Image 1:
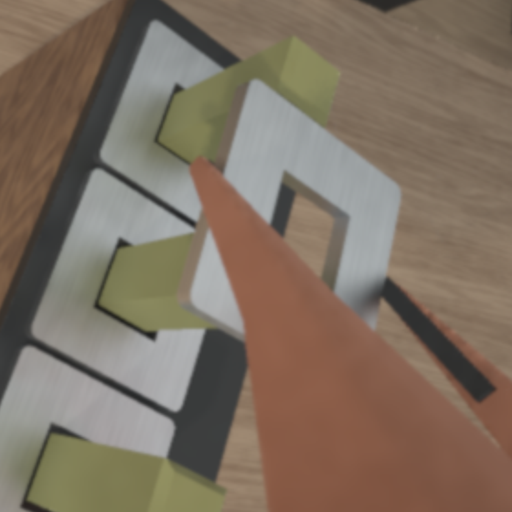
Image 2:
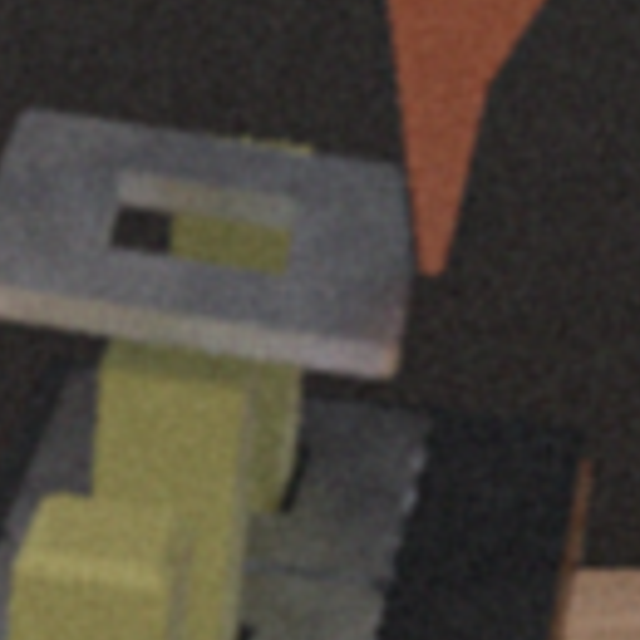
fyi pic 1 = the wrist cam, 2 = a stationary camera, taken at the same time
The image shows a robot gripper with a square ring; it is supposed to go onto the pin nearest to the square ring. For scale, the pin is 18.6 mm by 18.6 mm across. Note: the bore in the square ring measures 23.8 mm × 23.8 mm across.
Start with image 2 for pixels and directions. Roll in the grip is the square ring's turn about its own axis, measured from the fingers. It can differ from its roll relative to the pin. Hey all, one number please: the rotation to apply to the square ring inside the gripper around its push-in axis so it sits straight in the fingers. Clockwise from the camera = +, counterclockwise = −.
3°
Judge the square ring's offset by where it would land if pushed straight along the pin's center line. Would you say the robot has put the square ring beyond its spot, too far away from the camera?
Yes
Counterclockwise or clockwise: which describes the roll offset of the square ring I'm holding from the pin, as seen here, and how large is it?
Counterclockwise, 3°.
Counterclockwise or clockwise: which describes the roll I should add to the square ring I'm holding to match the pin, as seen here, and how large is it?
Clockwise, 3°.
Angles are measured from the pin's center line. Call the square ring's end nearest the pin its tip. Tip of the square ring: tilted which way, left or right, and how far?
3° to the left
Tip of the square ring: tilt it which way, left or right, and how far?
3° to the right
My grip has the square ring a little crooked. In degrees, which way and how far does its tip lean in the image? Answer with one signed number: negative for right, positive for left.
3°
